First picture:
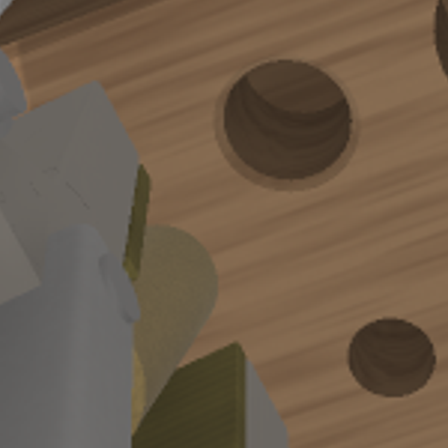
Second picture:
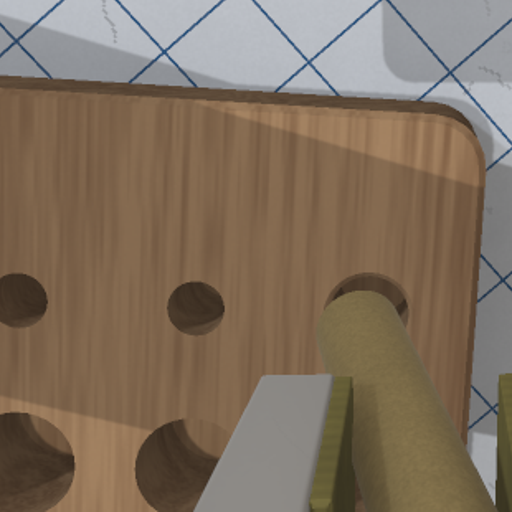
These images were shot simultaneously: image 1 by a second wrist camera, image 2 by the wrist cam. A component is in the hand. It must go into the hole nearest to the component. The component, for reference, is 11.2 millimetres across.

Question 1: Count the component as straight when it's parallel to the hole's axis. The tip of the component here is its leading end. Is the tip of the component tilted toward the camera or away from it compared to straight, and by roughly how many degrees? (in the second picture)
Toward the camera, 5°
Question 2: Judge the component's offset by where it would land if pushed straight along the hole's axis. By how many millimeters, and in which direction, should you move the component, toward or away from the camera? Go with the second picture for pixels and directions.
10 mm away from the camera
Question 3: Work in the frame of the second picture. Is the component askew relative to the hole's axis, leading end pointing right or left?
Left
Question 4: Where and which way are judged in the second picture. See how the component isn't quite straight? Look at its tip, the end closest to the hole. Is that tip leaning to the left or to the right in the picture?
Left
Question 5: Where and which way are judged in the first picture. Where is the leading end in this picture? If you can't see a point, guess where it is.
(160, 283)
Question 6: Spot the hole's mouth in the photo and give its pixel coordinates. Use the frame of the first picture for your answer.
(286, 123)
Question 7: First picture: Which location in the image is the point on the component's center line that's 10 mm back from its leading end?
(144, 301)
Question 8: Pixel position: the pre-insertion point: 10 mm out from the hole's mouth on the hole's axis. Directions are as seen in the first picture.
(278, 162)
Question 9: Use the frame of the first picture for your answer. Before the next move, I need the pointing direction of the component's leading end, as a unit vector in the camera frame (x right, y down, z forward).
[0.09, 0.06, 0.99]
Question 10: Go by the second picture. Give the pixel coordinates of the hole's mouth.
(368, 316)
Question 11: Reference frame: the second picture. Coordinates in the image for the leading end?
(356, 324)
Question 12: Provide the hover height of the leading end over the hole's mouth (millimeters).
30 mm
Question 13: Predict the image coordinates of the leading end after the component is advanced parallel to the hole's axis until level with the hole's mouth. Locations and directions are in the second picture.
(371, 259)
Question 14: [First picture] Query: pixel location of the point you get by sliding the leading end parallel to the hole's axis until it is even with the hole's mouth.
(200, 155)
